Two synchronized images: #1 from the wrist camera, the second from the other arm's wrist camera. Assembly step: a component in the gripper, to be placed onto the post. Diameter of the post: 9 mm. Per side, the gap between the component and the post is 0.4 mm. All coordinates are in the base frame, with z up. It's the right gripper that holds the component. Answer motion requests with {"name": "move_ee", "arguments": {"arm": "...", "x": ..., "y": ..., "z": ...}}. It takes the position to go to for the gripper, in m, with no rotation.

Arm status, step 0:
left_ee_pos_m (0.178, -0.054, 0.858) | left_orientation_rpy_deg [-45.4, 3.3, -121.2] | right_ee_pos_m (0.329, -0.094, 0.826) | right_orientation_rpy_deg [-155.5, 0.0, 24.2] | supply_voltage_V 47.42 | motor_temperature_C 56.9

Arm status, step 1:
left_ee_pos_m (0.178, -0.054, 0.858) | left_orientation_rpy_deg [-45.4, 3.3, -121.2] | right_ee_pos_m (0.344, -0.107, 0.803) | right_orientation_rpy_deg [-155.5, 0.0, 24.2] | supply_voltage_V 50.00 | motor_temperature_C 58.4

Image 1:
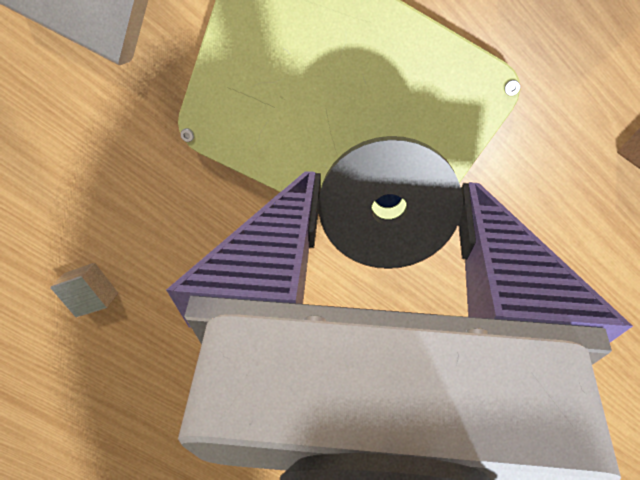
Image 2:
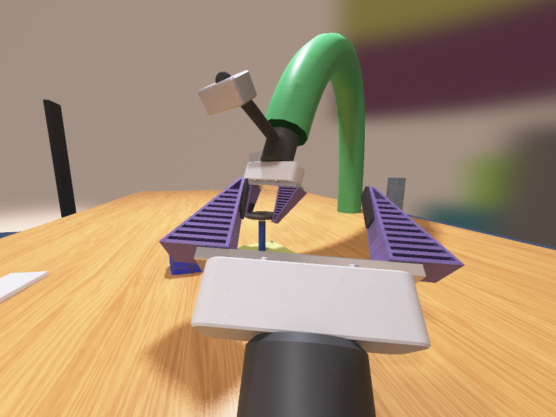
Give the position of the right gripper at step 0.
(0.329, -0.094, 0.826)

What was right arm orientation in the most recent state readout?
[-155.5, 0.0, 24.2]

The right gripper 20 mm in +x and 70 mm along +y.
{"name": "move_ee", "arguments": {"arm": "right", "x": 0.364, "y": -0.037, "z": 0.803}}
